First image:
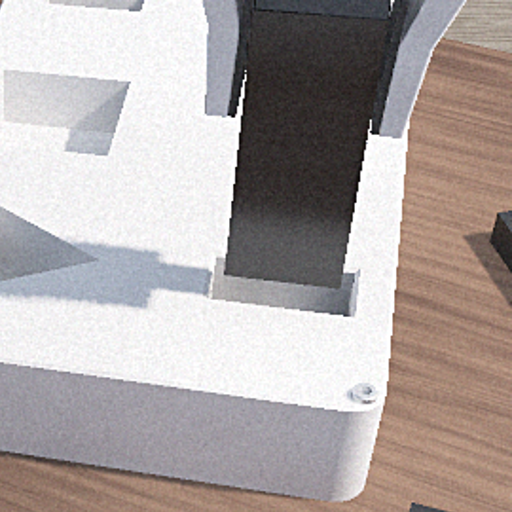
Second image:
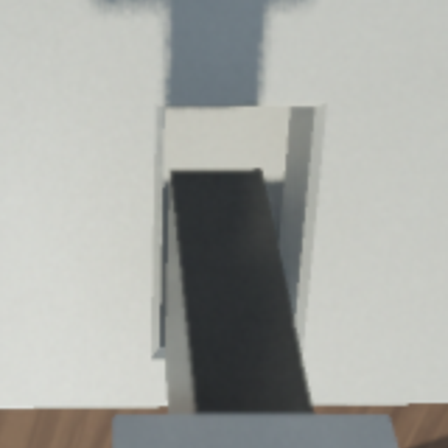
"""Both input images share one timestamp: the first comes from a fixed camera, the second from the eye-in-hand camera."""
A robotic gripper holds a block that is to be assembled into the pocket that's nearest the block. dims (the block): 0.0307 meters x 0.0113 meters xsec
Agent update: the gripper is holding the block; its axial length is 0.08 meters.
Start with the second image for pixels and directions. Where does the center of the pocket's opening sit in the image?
[233, 238]
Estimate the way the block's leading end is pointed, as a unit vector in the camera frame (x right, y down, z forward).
[-0.02, -0.54, 0.84]
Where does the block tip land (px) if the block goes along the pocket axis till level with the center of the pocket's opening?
[206, 238]
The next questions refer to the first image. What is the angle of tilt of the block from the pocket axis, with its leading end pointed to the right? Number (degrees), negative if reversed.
0
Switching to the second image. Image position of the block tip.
[210, 270]
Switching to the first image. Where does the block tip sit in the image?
[283, 269]
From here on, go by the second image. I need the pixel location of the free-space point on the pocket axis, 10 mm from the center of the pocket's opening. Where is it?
[240, 282]
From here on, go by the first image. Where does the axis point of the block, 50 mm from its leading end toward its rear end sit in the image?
[306, 112]
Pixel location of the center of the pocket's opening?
[281, 282]
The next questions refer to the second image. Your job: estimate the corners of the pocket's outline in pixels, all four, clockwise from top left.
[165, 112], [316, 111], [294, 350], [159, 352]
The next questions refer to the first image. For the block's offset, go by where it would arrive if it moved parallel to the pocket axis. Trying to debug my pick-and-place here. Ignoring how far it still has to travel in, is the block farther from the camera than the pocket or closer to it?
Closer
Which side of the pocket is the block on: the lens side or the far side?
the lens side
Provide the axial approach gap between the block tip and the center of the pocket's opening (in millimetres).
7.4 mm
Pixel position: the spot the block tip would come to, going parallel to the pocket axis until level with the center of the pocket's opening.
[280, 291]
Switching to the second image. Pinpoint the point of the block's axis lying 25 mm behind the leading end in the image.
[227, 395]
